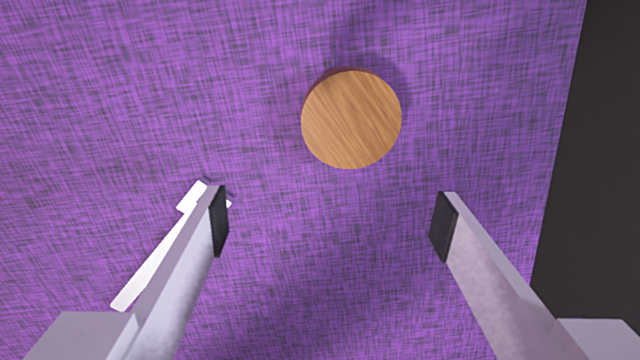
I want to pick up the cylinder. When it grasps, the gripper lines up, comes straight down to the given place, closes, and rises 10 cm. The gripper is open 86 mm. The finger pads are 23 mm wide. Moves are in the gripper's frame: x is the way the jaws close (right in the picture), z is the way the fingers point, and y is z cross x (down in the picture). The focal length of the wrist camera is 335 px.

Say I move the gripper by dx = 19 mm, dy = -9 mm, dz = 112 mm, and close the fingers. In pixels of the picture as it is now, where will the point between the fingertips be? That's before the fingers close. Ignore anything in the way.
[351, 116]

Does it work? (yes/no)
yes

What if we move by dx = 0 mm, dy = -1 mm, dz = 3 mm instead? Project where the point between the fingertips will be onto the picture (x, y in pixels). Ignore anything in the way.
[331, 204]

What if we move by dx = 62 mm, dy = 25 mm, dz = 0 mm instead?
[461, 260]

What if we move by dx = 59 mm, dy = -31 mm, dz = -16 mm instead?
[508, 164]

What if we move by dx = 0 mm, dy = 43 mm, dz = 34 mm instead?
[324, 243]

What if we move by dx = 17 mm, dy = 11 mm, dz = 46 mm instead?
[356, 185]

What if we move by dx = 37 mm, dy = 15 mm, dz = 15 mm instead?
[404, 223]

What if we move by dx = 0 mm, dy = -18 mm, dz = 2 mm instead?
[333, 170]
